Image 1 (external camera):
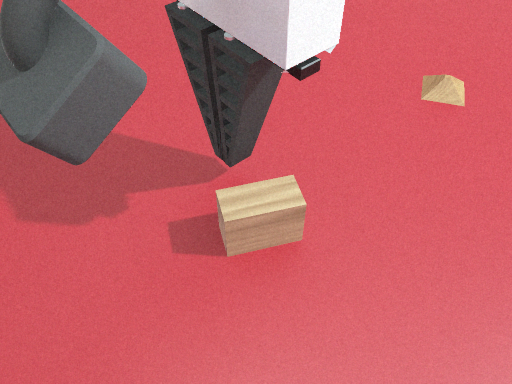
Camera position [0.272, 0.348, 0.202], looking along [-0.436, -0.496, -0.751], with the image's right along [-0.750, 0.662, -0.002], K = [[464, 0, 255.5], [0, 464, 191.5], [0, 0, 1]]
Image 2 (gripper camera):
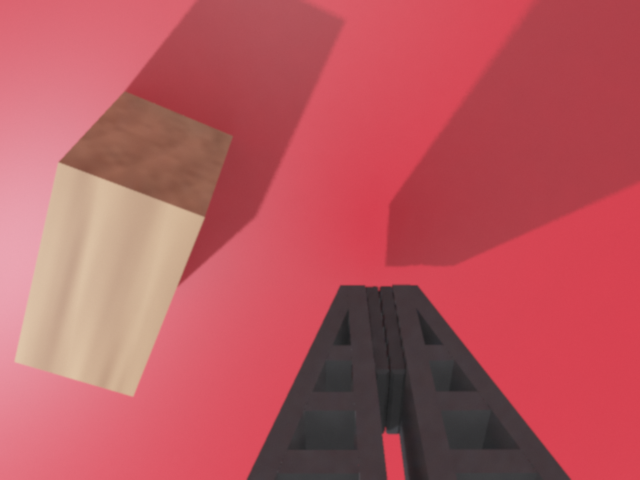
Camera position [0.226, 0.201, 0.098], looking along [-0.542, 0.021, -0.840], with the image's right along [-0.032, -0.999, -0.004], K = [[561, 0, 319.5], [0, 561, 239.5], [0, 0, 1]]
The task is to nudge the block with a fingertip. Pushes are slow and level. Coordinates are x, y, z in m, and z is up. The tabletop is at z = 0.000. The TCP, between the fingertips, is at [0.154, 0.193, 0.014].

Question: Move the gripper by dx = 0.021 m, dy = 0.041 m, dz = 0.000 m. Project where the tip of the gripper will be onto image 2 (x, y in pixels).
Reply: [146, 229]

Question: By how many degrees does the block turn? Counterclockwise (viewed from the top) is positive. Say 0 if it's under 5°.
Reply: 25
